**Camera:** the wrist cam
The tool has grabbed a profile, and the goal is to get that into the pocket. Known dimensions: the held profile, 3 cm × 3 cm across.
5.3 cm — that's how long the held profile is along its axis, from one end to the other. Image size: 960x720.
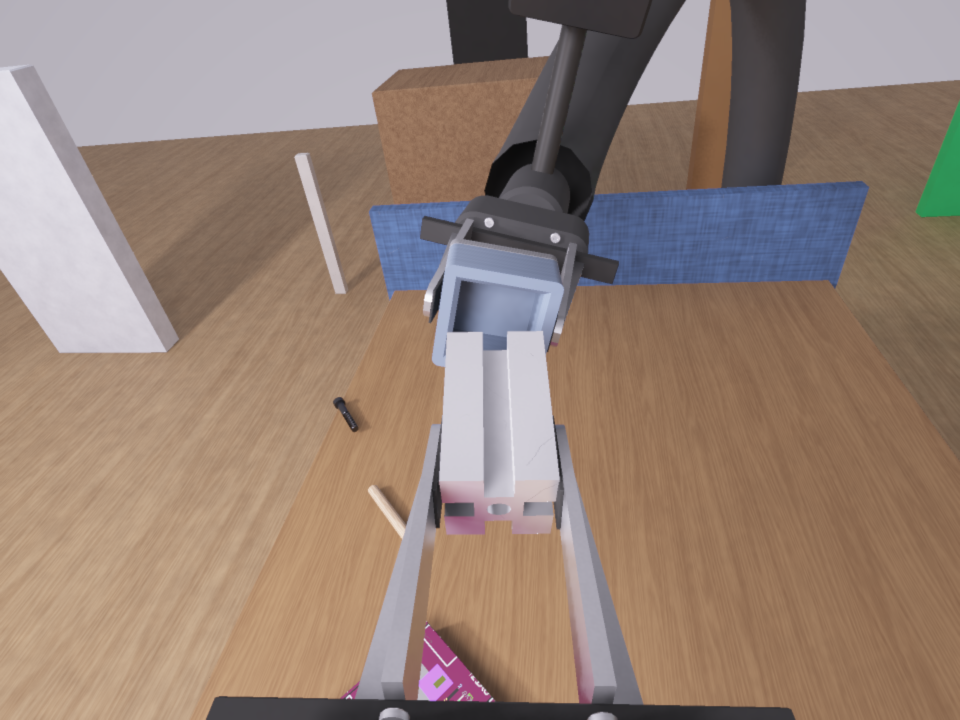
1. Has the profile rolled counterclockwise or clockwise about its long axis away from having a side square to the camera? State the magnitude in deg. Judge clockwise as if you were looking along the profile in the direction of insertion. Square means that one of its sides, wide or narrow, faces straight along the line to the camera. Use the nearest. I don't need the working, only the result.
1° clockwise
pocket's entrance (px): [495, 326]
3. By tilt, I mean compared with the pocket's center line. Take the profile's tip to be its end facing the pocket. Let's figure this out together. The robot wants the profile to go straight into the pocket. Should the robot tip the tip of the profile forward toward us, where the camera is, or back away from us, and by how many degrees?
Back away from us, 15 degrees.
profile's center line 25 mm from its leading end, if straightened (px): [494, 410]
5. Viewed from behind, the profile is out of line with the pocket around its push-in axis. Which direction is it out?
Counterclockwise
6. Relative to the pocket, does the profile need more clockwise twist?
Yes.
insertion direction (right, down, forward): [0.03, -0.54, 0.84]
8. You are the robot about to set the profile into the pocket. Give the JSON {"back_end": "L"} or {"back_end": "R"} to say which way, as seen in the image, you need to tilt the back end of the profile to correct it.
{"back_end": "L"}
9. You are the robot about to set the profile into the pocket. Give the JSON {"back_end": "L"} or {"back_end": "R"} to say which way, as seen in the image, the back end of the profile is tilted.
{"back_end": "R"}
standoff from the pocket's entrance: 25.8 mm
